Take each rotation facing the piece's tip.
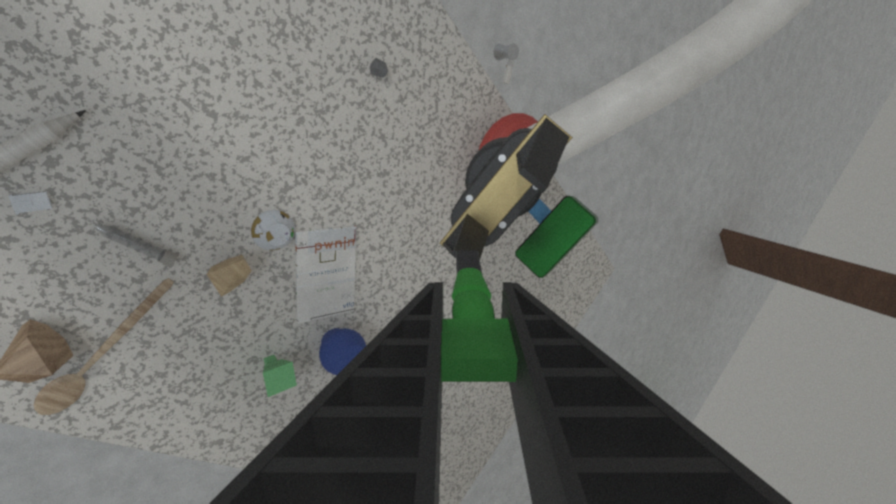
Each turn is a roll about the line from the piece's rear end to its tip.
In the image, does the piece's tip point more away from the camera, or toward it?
Away

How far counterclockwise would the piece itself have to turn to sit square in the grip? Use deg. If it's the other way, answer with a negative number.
0
